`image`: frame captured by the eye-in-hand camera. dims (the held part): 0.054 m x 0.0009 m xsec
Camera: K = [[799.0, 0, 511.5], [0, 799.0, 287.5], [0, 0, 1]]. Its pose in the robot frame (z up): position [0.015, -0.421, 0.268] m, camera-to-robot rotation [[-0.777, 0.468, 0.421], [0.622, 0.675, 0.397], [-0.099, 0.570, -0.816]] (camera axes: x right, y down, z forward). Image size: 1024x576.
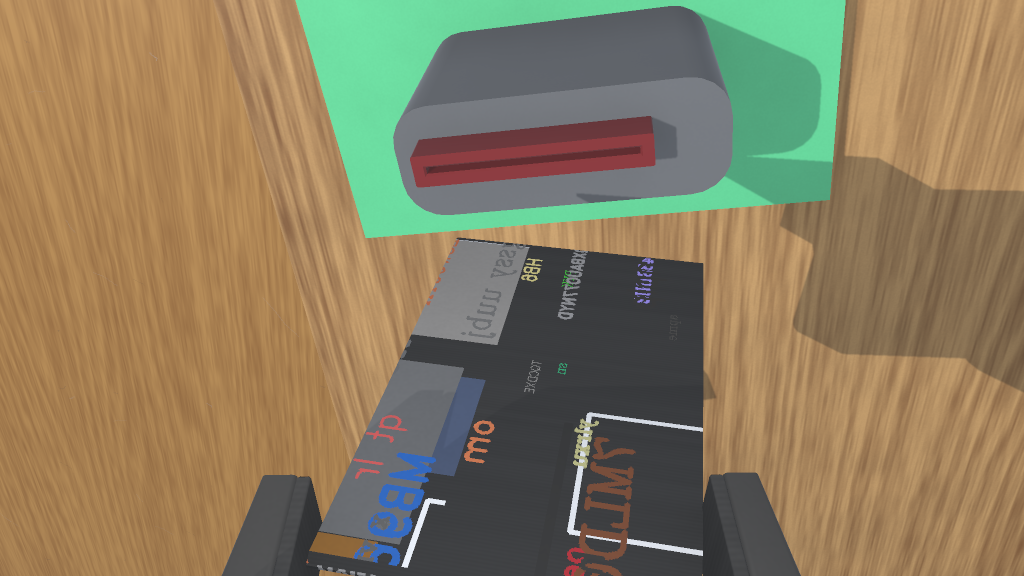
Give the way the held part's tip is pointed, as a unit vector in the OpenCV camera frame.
[0.19, -0.57, 0.80]

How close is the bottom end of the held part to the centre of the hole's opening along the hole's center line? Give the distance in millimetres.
35.4 mm

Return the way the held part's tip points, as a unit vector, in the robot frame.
[-0.08, 0.05, -1.00]

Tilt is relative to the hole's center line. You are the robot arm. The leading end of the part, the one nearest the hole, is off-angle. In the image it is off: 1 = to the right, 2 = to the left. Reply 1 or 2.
1

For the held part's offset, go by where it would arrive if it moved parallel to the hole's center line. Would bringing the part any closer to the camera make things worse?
No

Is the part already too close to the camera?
No

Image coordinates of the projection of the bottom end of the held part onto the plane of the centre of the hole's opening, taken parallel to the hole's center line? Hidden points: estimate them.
(581, 177)

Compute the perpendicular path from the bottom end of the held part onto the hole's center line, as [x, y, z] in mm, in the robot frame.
[7.9, -11.1, 0.0]

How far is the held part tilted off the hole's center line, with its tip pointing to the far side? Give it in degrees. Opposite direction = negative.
-1

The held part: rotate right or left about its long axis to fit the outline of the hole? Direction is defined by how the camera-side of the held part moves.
left

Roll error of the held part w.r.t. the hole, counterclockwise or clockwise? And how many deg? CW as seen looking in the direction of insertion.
9 deg clockwise

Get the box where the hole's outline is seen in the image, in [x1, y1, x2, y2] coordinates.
[427, 147, 638, 174]

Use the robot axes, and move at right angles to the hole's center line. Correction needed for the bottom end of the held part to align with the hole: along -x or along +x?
+x

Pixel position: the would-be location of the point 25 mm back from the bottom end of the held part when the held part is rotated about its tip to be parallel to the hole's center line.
(573, 320)

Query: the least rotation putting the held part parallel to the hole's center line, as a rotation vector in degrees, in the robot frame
[-3, -5, 0]

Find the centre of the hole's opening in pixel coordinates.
(530, 161)

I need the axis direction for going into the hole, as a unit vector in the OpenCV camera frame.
[0.10, -0.57, 0.82]

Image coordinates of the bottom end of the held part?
(577, 251)

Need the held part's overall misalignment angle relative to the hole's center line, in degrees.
6
